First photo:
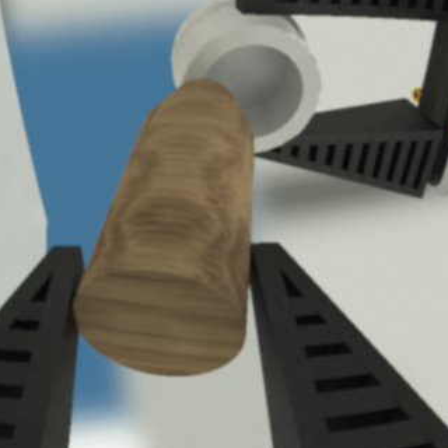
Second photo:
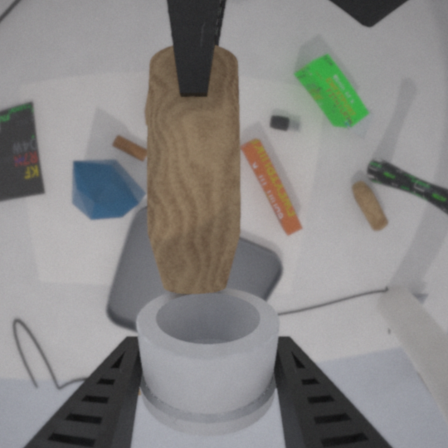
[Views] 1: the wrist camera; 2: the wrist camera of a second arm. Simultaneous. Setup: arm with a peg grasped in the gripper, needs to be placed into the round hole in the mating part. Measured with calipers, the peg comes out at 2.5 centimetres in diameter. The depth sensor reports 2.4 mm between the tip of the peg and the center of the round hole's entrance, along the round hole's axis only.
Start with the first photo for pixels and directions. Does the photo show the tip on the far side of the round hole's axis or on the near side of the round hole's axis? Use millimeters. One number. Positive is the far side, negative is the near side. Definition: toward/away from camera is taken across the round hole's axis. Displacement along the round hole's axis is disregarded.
0.1

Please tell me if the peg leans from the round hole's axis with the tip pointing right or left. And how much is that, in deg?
Right, 10 degrees

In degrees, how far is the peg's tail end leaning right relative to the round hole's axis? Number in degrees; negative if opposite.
-10

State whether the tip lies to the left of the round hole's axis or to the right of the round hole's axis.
Left

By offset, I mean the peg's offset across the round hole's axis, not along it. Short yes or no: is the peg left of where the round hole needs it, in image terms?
Yes
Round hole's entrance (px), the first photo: (252, 93)
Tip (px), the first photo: (203, 111)
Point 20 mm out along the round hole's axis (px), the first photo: (268, 136)
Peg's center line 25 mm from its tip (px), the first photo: (190, 171)
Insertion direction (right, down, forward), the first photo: [-0.05, -0.55, 0.84]
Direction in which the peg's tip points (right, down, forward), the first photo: [0.13, -0.55, 0.83]
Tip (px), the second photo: (194, 286)
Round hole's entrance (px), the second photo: (208, 314)
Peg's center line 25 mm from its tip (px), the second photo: (193, 195)
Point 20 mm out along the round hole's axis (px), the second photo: (208, 234)
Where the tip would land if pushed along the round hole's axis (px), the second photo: (195, 293)
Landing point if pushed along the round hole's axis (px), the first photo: (202, 107)
